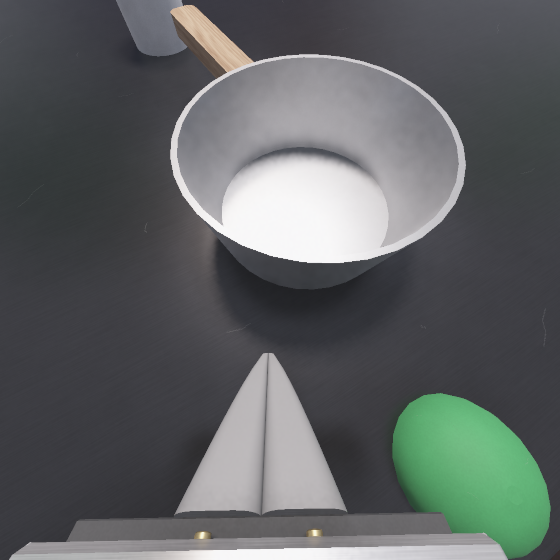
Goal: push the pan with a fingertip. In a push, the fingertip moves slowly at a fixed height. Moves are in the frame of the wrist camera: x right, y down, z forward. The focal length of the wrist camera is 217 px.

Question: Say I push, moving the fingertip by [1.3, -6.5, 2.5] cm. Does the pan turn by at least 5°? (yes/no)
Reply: no
